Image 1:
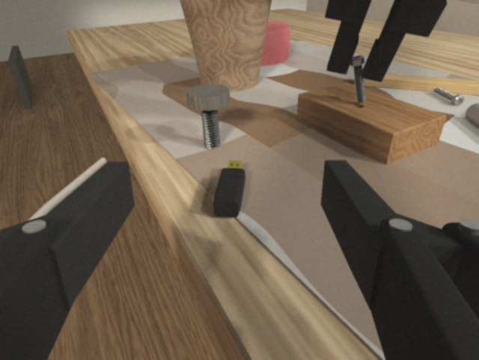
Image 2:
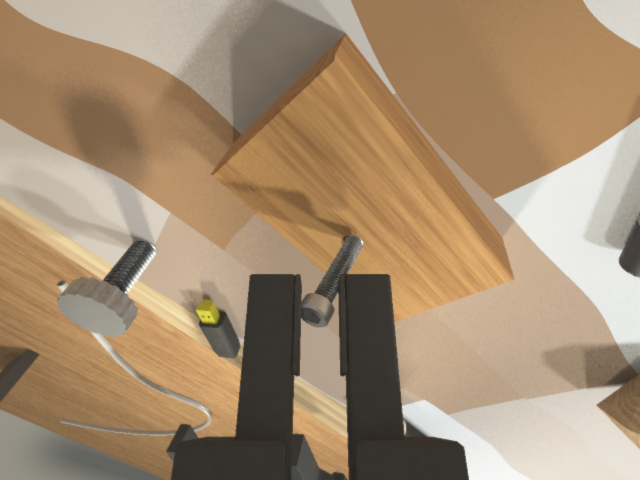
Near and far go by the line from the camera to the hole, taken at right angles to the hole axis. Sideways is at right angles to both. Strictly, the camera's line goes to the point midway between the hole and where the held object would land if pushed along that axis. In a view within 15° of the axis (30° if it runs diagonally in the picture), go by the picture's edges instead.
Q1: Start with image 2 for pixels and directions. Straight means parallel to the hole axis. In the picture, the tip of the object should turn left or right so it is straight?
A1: left
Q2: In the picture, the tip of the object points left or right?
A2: right
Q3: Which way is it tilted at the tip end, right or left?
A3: right
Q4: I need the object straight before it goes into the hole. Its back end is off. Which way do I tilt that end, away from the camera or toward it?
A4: Toward the camera.
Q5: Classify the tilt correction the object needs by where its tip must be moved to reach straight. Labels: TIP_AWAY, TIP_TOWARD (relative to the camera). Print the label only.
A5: TIP_AWAY
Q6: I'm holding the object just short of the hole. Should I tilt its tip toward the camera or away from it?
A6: Away from the camera.
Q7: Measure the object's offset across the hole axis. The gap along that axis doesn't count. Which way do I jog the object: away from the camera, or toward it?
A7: away
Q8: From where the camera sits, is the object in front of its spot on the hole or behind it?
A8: in front
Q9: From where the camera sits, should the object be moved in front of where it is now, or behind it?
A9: behind
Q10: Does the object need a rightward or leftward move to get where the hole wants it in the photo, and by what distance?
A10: Leftward, 1.4 mm
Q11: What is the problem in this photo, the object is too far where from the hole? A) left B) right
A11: B
